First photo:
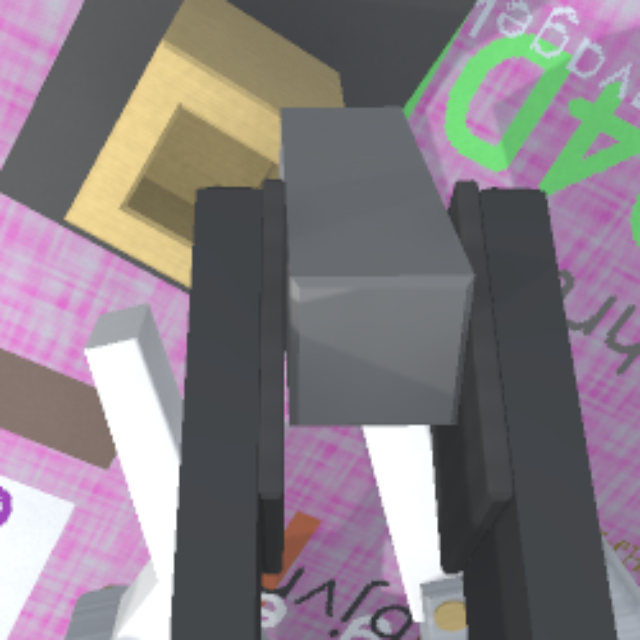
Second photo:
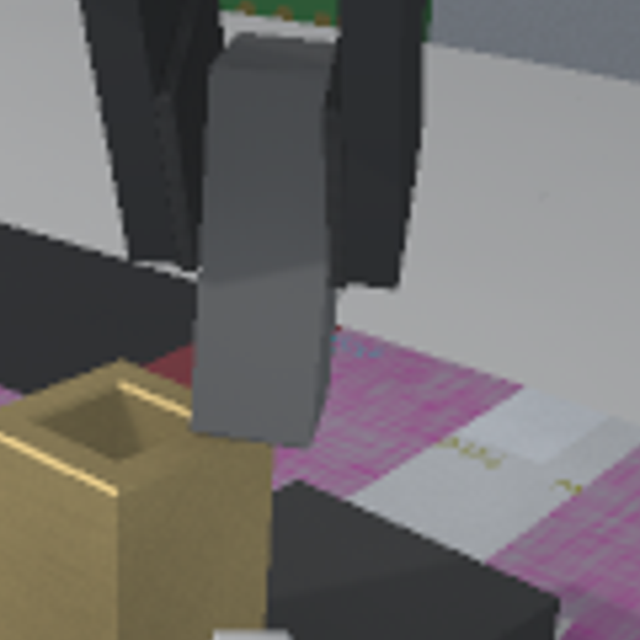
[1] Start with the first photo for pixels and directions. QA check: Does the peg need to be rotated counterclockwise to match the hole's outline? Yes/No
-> No
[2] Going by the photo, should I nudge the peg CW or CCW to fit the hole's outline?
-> Nudge it 31.5° CW.
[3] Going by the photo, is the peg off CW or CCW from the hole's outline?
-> It's off 31.5° CCW.
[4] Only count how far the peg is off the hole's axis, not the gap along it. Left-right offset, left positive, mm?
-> -11.4 mm
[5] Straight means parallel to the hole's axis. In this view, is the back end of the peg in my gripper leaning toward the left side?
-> No
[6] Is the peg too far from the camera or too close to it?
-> Too close to the camera, by 3.4 mm.
